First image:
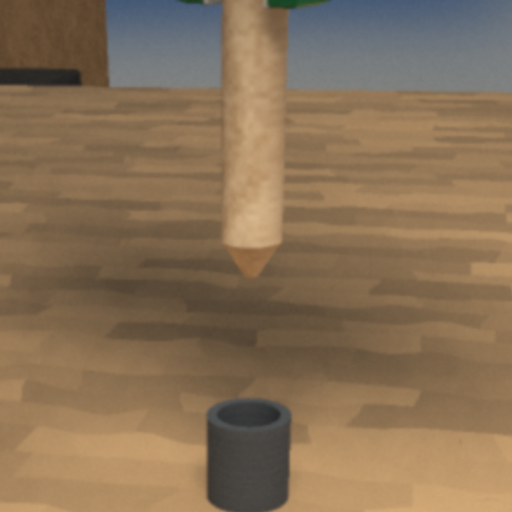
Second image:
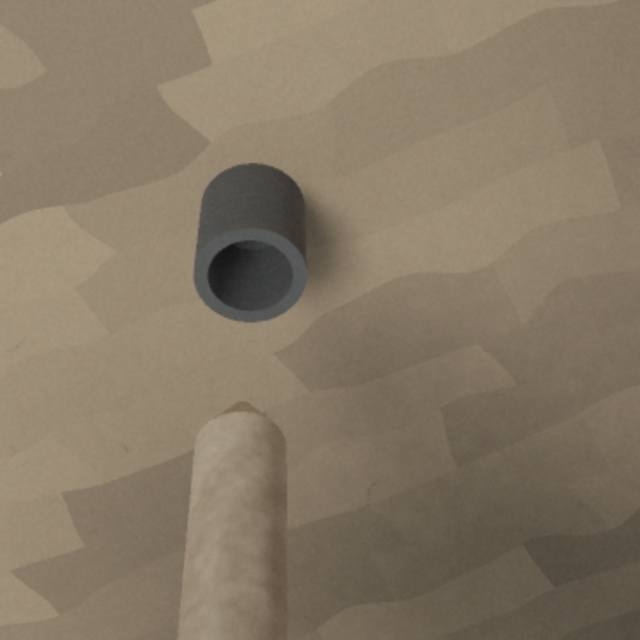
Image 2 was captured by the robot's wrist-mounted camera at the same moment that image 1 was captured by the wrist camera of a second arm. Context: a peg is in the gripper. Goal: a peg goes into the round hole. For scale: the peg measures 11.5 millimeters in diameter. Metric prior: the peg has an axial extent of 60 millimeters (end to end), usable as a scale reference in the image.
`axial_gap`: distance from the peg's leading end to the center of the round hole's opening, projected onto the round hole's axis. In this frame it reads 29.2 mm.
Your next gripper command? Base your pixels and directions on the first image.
It's lined up and straight, so guide it straight in.
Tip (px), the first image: (251, 275)
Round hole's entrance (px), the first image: (248, 414)
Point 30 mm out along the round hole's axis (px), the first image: (250, 270)
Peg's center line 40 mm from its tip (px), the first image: (254, 52)
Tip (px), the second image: (242, 409)
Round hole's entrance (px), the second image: (250, 276)
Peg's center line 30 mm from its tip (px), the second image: (234, 604)
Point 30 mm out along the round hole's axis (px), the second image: (244, 415)
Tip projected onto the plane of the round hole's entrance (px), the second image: (248, 274)
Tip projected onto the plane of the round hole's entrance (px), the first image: (248, 415)
